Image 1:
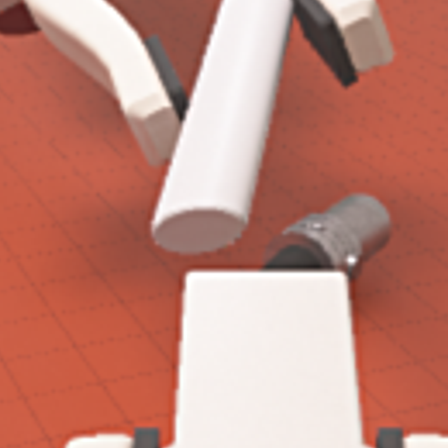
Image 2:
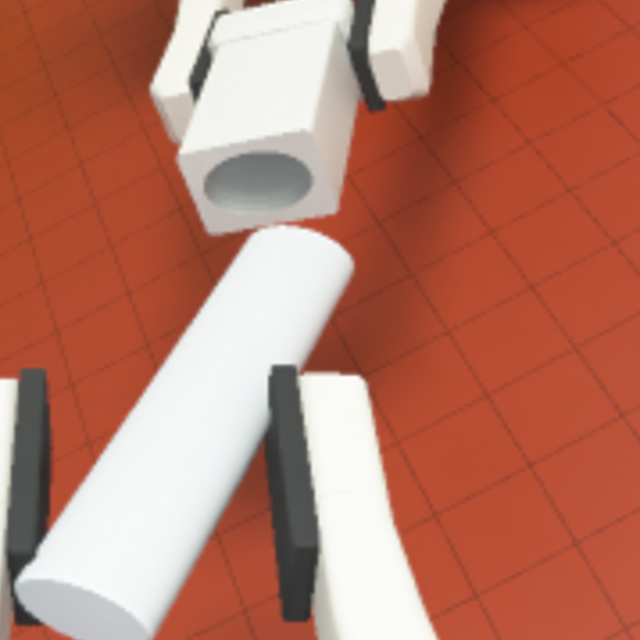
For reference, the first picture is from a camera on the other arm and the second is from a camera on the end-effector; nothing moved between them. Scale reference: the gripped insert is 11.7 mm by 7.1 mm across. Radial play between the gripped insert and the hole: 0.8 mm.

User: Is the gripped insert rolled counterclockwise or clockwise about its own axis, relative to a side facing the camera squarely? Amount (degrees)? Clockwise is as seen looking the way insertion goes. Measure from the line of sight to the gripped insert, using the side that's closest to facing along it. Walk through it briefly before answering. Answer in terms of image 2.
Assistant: Across its tip, its midline runs from (249, 243) to (354, 268)
Square to the camera, that would run from (254, 227) to (348, 284)
So it's rolled about 22° counterclockwise
So: counterclockwise, 22°
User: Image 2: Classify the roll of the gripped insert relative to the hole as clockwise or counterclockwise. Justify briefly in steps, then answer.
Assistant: Across its tip, its midline runs from (249, 243) to (354, 268)
Matched to the hole, that would run from (251, 259) to (352, 251)
So it's rolled about 20° clockwise
So: clockwise
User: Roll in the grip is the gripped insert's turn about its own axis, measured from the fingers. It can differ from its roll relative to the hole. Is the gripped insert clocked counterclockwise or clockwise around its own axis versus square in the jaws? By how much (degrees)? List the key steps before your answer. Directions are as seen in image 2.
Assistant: Across its tip, its midline runs from (249, 243) to (354, 268)
Square in the fingers, that would run from (249, 244) to (354, 267)
So it's rolled about 1° clockwise
So: clockwise, 1°
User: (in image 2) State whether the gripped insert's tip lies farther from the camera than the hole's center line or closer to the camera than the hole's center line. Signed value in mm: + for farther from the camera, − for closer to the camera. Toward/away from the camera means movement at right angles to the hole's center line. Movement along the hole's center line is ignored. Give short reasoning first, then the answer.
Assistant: Image 2: tip at (301, 255), hole at (257, 183)
Image 1: tip at (197, 231), hole at (266, 319)
Let g be the gap along the axis, d the offset away from image 2's camera, and s the offset to the right in image 2
s ≈ 6.5 mm
In image 2 it looks 5.9 mm out along the axis: 0.58 g + 0.81 d - 0.03 s = 5.9
In image 1 it looks 10.2 mm out along the axis: 0.6 g - 0.71 d - 0.38 s = 10.2
Solving: g = 16.3 mm, d = -4.1 mm
So: -4.1
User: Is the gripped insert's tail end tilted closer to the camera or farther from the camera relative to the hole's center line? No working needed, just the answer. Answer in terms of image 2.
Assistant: closer
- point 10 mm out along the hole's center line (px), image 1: (265, 265)
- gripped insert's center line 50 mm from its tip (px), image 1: (257, 10)
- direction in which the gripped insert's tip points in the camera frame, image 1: [-0.14, 0.75, -0.65]
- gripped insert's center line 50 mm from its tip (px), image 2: (98, 586)
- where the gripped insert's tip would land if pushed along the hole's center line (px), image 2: (320, 168)
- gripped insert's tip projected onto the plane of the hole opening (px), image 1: (192, 315)
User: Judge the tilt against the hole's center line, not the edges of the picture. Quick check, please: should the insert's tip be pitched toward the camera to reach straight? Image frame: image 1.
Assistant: Yes
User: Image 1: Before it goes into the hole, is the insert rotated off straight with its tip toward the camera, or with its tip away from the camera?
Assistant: It's rotated with its tip away from the camera.
